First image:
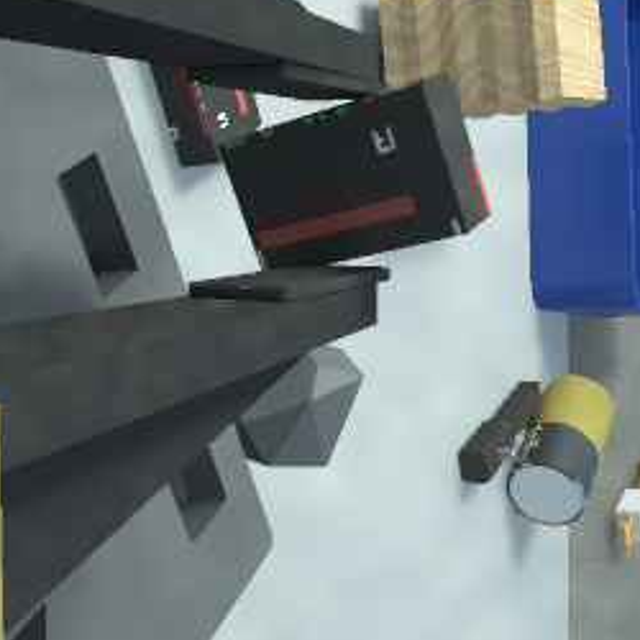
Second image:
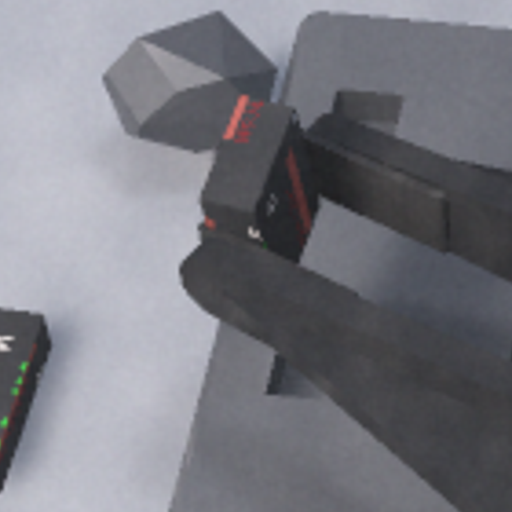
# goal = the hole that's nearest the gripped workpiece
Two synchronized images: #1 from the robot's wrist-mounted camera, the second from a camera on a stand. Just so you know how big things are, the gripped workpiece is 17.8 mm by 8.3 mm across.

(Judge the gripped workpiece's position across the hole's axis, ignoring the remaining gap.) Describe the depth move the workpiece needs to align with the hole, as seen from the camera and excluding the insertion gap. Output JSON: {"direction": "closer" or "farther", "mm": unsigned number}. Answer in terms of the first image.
{"direction": "closer", "mm": 2}
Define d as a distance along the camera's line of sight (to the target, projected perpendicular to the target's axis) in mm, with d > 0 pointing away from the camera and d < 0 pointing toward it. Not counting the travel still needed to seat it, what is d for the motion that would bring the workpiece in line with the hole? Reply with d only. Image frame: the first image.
-2
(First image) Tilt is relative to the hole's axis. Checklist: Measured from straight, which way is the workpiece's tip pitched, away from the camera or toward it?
The tip is pitched 3.5° away from the camera.
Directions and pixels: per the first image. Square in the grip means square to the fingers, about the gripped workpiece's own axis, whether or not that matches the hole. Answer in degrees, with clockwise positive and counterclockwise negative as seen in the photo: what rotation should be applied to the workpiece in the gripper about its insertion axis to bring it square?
+14.9°
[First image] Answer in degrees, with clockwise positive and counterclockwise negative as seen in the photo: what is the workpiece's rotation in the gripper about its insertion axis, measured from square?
-14.9°
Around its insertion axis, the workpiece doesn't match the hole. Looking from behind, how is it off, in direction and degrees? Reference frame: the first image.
Clockwise by 9.0°
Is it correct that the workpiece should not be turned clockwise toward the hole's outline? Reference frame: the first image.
Yes
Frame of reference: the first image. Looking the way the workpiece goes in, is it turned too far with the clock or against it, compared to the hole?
With it
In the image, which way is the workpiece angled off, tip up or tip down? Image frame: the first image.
Tip down
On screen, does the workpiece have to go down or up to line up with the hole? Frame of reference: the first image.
Down
